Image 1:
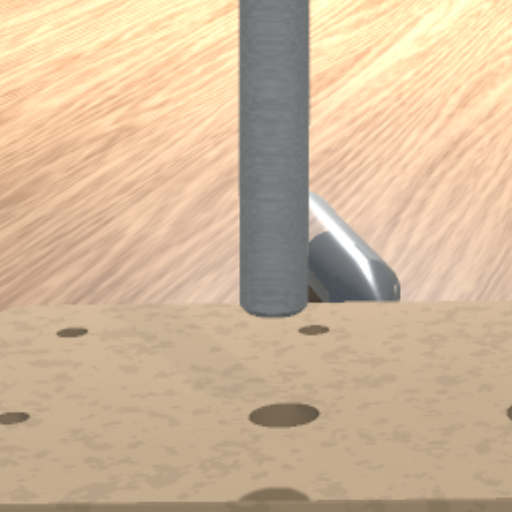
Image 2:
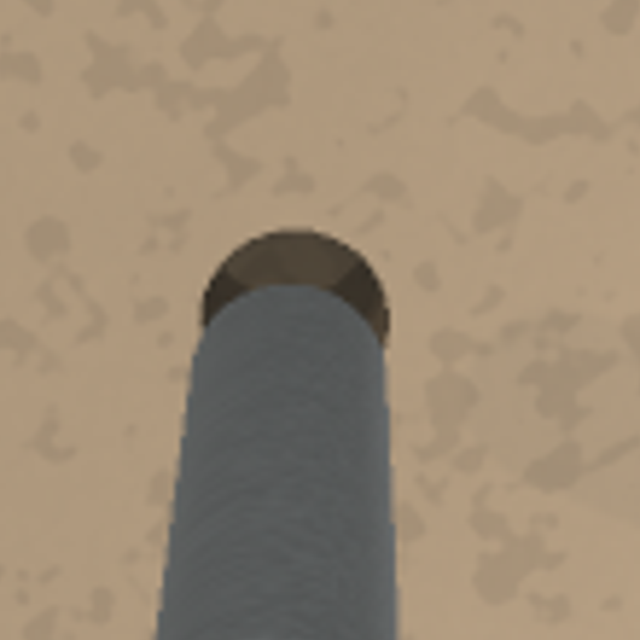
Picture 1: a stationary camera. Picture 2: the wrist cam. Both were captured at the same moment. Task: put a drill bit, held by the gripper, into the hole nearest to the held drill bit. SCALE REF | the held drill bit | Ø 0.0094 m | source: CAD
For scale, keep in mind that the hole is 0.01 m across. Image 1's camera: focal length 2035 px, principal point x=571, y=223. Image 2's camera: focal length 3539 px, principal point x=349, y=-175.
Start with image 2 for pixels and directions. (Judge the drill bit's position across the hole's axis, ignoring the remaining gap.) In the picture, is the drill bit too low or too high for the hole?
It's too high in the picture.
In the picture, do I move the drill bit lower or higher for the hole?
Move it lower in the picture.
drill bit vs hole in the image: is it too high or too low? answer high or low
high
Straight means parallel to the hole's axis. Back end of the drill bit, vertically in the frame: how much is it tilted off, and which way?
3°, down
